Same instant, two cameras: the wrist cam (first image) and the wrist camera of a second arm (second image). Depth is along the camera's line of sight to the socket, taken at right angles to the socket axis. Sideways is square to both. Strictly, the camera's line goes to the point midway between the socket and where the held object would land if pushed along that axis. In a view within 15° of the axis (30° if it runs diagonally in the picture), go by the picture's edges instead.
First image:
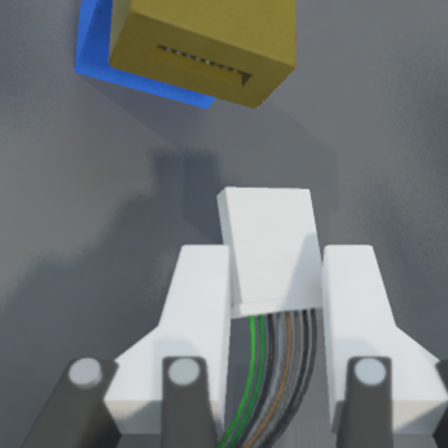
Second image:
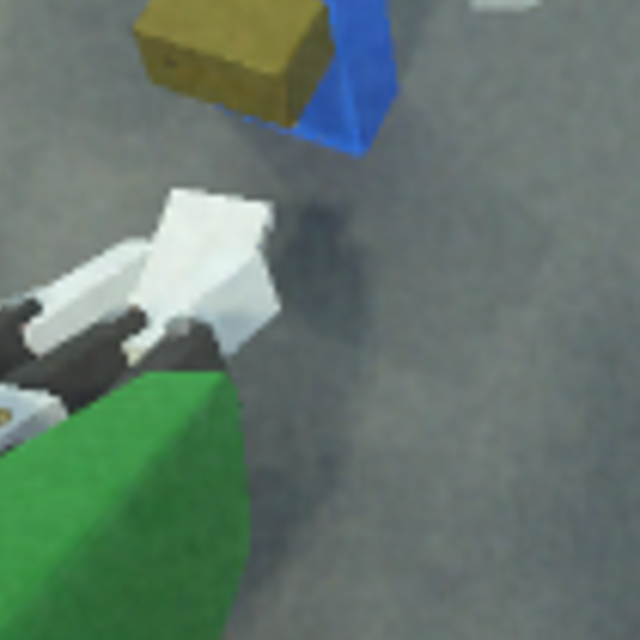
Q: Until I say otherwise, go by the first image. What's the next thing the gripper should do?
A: Swing the grasped wire connector's tail end 9 degrees left and 4 degrees toward the camera, pivoting on its leading end. Shift the grasped wire connector 13 mm left and 7 mm toward the camera. Then push it straight in.
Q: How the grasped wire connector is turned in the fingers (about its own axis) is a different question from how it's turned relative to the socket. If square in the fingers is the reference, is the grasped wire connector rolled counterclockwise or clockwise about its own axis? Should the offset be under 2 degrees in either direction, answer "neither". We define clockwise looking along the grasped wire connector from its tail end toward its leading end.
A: Clockwise
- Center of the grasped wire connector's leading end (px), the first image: [263, 191]
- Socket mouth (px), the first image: [202, 67]
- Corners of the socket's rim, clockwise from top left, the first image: [158, 44], [252, 74], [242, 87], [150, 59]
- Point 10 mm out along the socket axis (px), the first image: [201, 113]
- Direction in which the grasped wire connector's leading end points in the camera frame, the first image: [-0.15, -0.98, 0.13]
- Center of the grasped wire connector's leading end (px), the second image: [223, 201]
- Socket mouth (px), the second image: [212, 80]
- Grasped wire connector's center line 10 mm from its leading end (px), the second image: [208, 248]
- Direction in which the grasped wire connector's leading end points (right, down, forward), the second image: [0.18, -0.79, 0.59]
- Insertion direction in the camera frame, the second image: [0.35, -0.75, 0.56]
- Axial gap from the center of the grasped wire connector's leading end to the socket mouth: 23 mm
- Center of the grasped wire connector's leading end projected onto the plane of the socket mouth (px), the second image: [278, 105]
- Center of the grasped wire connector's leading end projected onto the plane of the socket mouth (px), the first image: [264, 90]
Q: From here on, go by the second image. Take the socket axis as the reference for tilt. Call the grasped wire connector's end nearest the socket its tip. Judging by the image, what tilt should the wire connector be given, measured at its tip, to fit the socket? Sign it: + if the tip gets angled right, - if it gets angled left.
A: 9°
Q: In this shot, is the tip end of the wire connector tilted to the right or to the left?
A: It's tilted to the left.
